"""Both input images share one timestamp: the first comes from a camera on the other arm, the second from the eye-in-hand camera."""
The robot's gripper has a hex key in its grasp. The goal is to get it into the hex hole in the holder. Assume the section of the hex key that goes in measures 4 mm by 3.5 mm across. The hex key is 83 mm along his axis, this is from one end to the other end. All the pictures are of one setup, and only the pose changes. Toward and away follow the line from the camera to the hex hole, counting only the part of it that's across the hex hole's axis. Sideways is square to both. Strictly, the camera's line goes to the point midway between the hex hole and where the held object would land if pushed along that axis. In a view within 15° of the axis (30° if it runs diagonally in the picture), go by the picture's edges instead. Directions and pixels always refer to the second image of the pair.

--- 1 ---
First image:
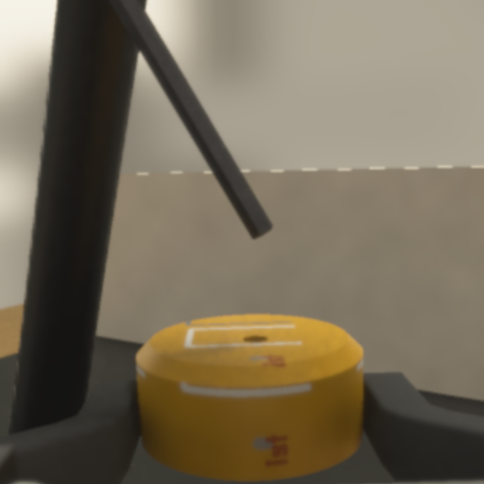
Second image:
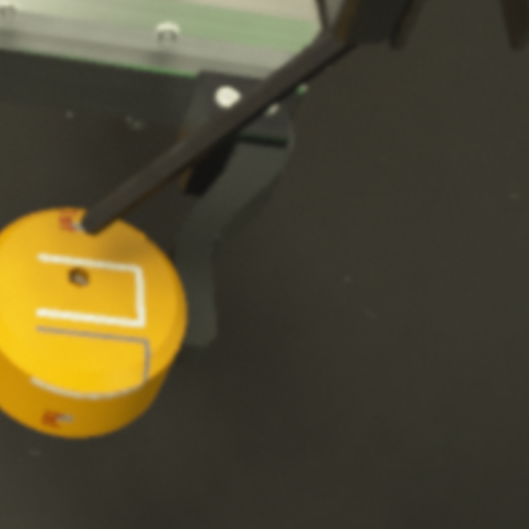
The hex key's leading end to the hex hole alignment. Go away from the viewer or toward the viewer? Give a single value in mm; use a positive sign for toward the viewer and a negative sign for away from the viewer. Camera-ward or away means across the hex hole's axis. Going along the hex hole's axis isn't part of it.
-3

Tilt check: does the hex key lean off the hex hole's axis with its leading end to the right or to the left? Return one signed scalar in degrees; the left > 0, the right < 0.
+28

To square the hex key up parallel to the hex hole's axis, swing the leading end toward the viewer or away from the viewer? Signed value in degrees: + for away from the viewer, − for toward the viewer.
+8
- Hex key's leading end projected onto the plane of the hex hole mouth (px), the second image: [68, 287]

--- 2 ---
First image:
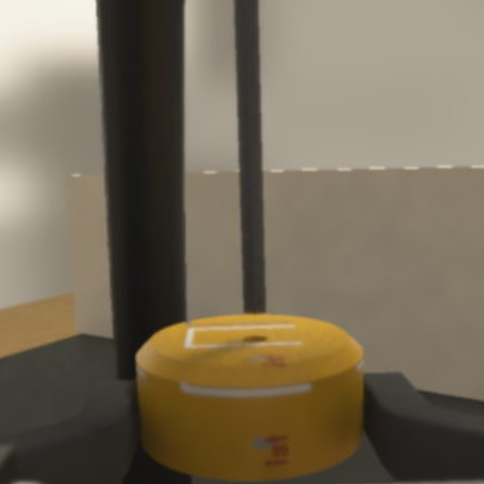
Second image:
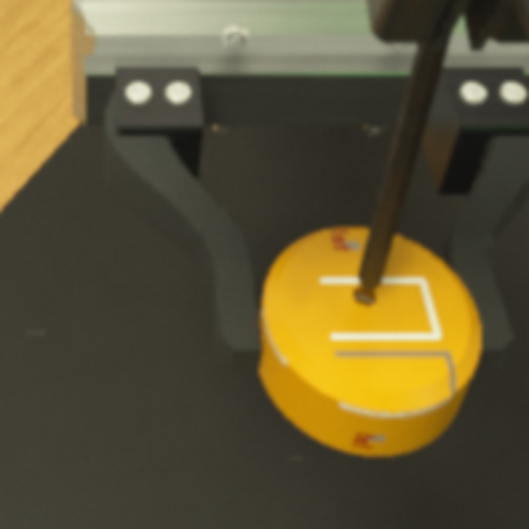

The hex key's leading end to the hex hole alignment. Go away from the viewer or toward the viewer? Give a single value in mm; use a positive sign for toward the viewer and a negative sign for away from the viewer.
0

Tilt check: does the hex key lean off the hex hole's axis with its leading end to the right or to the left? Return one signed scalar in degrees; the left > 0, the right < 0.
0

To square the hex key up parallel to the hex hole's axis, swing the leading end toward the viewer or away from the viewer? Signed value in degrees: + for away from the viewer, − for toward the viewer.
0
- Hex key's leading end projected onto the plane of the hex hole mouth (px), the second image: [364, 296]

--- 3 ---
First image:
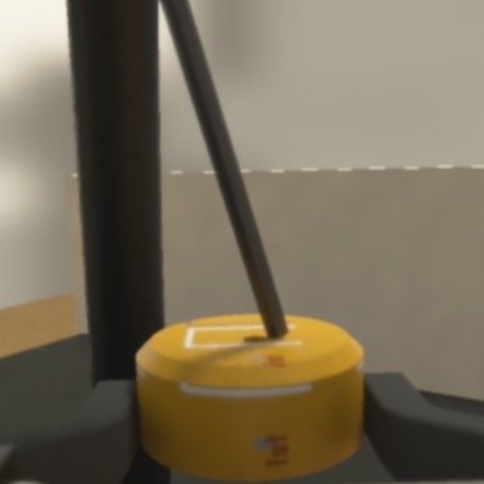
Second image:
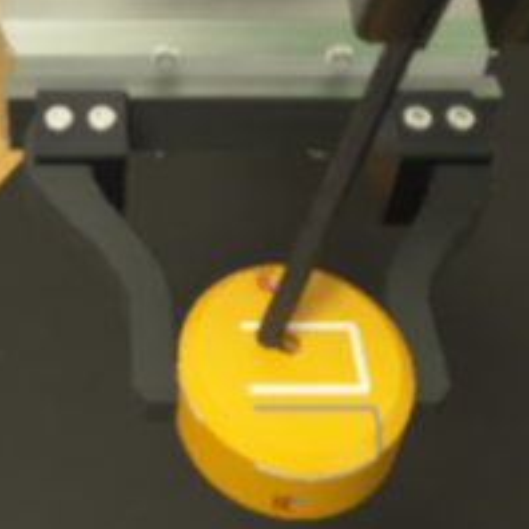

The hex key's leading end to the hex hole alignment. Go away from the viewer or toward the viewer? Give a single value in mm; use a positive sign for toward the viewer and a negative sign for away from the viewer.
-1

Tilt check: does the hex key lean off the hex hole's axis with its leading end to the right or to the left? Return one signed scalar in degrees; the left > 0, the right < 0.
+11

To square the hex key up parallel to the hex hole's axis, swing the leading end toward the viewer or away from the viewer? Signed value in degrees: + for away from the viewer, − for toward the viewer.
+17
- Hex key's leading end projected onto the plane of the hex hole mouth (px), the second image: [265, 344]

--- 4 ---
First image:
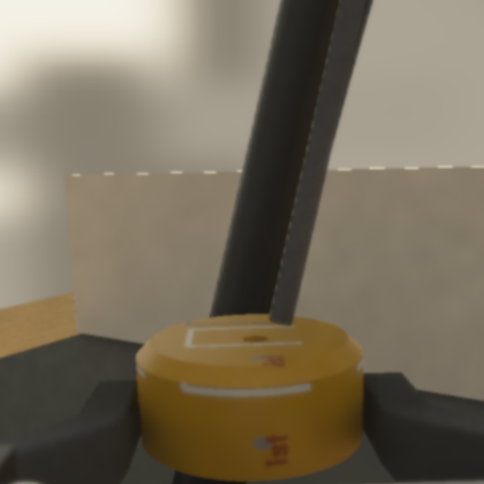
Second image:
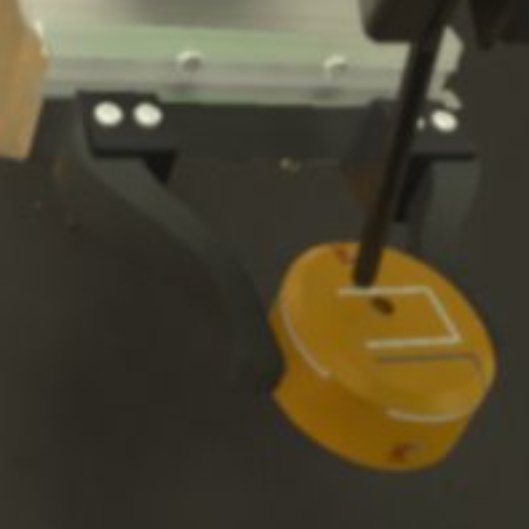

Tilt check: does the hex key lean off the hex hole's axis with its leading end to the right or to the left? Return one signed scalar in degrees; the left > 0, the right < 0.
-6

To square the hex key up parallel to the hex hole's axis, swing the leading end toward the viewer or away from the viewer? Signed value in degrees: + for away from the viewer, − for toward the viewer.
-13

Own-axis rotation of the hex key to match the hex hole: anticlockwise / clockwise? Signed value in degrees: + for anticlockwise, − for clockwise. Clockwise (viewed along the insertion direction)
+1
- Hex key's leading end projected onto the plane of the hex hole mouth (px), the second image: [356, 293]

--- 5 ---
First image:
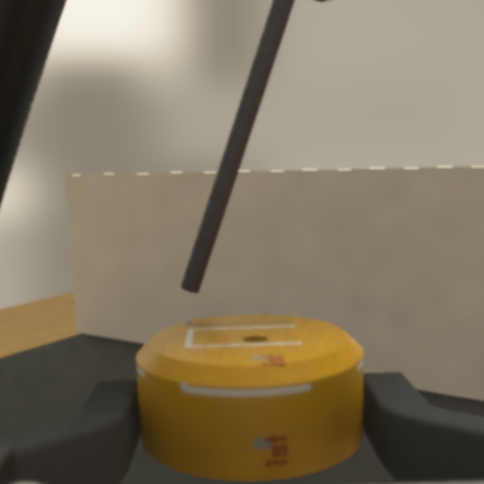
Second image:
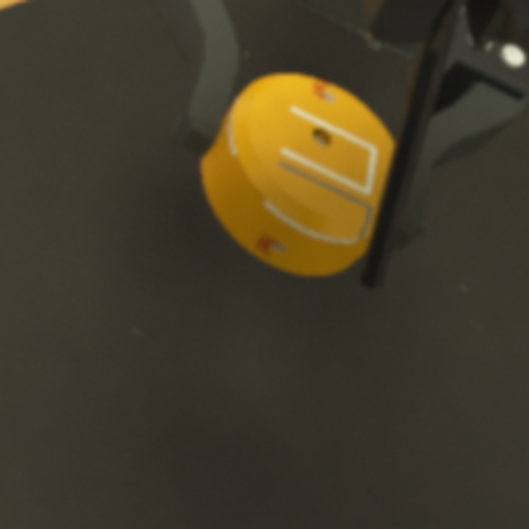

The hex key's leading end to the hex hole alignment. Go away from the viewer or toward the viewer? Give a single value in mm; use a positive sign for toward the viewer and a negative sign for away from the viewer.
-21

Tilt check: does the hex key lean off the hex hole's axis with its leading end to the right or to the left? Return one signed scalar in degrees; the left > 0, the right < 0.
-19
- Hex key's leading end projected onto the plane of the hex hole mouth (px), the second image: [362, 289]

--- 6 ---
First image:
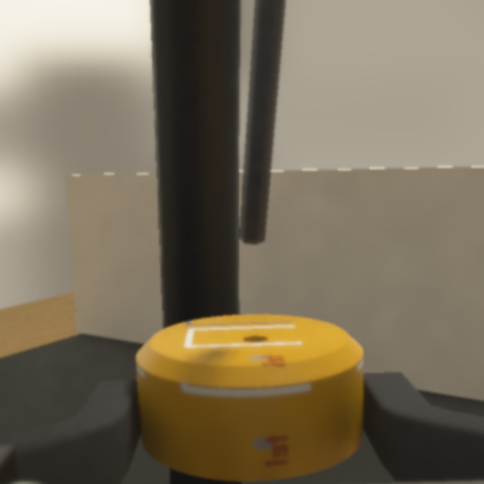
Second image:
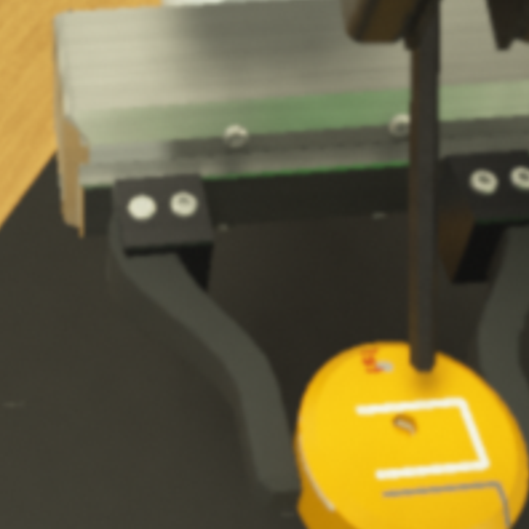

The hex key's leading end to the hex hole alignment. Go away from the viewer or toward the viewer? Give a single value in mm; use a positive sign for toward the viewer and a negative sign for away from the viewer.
+1

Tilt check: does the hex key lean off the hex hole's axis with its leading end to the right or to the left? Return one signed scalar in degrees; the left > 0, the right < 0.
-13

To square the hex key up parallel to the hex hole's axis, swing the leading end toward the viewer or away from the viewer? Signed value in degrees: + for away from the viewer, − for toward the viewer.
+11

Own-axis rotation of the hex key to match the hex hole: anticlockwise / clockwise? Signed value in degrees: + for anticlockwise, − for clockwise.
-18
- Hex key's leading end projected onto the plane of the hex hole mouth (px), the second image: [403, 418]
